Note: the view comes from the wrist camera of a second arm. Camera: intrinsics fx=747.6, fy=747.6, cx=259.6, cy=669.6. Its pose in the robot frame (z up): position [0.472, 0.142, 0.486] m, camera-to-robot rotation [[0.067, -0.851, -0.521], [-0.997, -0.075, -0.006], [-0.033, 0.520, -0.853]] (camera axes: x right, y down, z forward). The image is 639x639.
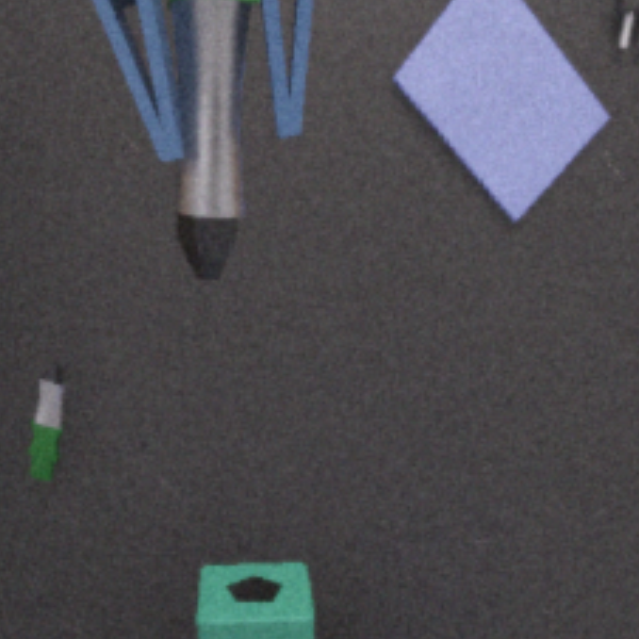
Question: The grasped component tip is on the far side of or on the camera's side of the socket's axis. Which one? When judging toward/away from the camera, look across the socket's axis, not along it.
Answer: far side

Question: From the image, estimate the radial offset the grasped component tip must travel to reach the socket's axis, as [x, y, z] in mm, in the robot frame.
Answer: [-0.1, -5.2, 8.7]

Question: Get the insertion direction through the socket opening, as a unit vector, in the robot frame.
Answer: [-0.99, -0.09, -0.07]

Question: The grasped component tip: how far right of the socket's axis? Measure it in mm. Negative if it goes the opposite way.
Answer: -4.5

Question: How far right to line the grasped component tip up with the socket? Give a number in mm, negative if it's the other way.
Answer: +4.5

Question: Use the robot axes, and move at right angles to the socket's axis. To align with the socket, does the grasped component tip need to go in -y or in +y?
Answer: -y

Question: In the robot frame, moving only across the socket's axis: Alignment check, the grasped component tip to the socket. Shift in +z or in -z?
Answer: +z

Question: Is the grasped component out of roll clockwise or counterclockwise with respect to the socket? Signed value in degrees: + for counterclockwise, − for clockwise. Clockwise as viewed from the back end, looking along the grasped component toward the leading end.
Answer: +15.1

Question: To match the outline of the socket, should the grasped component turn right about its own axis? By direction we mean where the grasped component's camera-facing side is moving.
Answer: no

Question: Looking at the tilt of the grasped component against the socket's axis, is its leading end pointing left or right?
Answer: left

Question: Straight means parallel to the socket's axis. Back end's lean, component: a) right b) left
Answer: a

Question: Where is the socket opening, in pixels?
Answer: (254, 589)

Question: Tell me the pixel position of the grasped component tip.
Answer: (208, 278)

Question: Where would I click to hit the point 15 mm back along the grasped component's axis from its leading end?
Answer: (209, 138)

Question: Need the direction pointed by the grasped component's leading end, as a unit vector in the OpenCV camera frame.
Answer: [-0.05, 0.81, 0.58]

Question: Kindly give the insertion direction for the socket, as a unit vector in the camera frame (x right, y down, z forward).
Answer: [0.02, 0.82, 0.58]

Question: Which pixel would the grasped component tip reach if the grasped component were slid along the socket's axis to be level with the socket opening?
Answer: (225, 563)

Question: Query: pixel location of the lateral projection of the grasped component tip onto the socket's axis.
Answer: (244, 288)

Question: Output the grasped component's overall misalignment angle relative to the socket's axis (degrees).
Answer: 4.2
